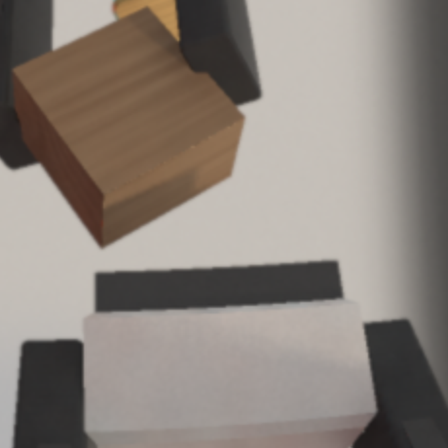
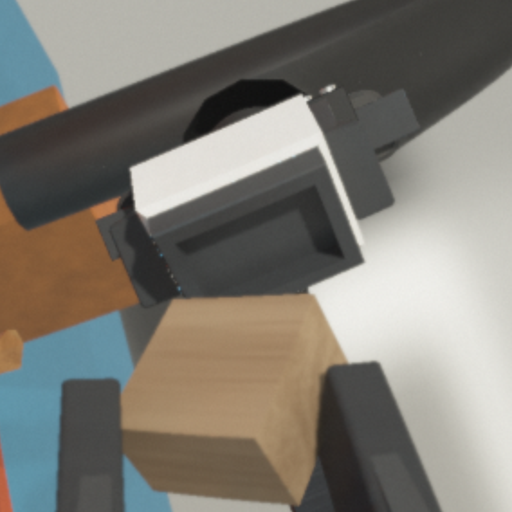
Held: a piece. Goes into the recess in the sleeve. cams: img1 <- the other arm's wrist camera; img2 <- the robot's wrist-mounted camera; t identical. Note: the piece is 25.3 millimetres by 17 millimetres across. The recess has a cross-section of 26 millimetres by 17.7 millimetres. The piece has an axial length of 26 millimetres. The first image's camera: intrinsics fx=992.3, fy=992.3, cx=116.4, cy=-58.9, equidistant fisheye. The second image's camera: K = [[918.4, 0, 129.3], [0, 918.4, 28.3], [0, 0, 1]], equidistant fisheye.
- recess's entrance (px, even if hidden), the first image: (210, 302)
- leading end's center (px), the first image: (172, 185)
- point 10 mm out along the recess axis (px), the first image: (205, 240)
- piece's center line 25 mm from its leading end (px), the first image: (85, 74)
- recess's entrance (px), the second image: (262, 252)
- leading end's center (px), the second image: (261, 332)
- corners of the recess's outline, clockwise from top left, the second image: (175, 243), (315, 184), (345, 258), (212, 314)
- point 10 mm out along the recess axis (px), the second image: (273, 286)
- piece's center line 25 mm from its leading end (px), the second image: (202, 460)
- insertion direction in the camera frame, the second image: [-0.06, -0.36, 0.93]
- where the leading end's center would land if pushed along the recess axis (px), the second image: (241, 262)
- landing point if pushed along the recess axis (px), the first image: (181, 302)
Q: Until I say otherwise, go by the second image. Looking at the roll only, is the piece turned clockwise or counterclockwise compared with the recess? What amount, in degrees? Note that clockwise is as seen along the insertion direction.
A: counterclockwise, 3 degrees
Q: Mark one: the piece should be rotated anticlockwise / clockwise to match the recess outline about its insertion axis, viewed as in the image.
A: clockwise
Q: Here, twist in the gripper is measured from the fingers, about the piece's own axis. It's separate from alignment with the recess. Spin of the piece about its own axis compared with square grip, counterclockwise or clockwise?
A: counterclockwise
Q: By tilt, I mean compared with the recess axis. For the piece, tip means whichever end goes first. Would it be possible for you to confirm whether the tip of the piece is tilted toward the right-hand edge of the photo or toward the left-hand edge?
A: It is tilted toward the right-hand edge.
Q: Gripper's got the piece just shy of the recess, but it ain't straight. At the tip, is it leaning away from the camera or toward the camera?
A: Toward
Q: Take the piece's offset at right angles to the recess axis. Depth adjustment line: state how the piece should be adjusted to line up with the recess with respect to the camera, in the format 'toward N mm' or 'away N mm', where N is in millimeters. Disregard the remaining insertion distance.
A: toward 1 mm
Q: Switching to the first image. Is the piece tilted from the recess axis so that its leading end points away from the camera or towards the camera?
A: away
